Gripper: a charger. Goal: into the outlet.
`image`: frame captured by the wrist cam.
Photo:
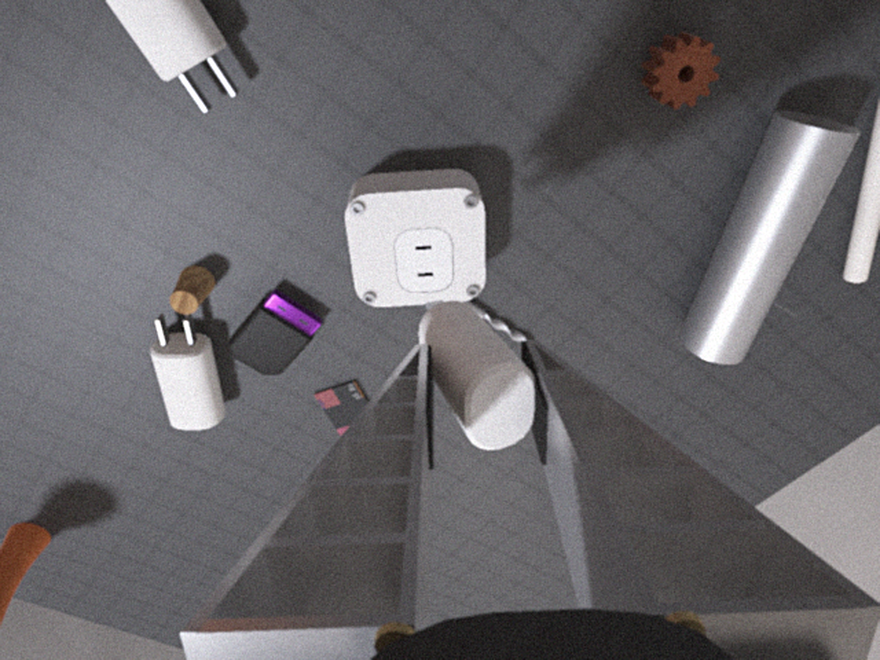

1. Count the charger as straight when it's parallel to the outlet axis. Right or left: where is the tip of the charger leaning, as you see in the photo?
left
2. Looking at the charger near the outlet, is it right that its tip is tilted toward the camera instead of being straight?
No
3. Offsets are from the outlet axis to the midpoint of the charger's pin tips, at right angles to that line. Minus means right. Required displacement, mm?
2.7 mm
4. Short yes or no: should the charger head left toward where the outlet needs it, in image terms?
Yes
